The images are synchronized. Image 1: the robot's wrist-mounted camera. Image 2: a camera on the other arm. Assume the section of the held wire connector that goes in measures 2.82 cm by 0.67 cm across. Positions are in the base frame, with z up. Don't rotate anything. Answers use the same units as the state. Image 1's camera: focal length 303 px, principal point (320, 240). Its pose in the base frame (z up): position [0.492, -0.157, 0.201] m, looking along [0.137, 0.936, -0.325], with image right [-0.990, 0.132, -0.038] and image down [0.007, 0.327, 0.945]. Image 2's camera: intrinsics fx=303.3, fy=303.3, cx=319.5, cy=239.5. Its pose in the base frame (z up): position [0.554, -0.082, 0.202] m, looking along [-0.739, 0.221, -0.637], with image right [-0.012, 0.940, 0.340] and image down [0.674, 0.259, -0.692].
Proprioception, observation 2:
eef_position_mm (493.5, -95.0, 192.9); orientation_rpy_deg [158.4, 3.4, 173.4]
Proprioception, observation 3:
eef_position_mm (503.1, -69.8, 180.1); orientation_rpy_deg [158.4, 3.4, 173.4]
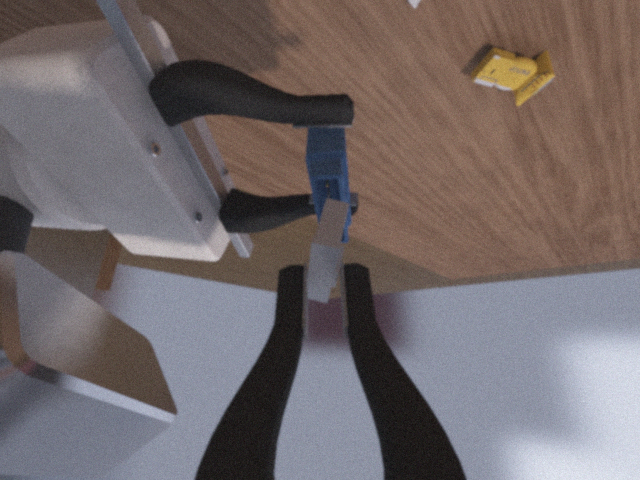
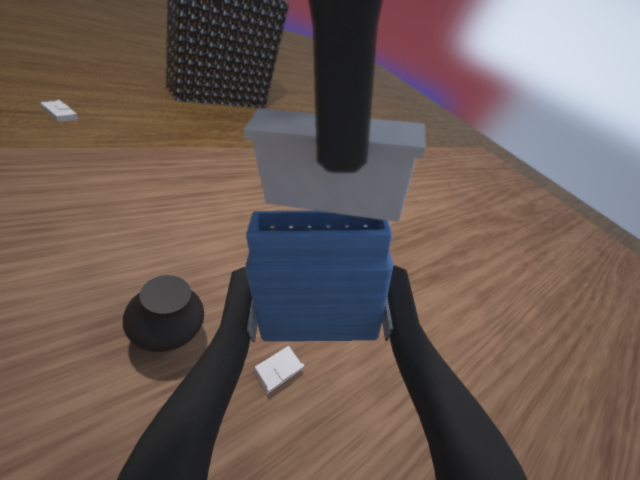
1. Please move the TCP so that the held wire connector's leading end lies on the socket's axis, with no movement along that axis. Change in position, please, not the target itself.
(0.1, -2.8, -1.0)
